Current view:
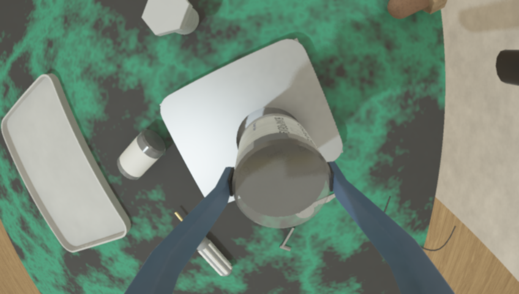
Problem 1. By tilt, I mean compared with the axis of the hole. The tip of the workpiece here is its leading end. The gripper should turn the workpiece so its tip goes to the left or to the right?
So the tip goes to the right.
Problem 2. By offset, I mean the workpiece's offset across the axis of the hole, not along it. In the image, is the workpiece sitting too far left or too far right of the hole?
Right
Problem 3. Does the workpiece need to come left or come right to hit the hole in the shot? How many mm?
Left, 4.1 mm
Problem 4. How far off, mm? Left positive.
-4.1 mm
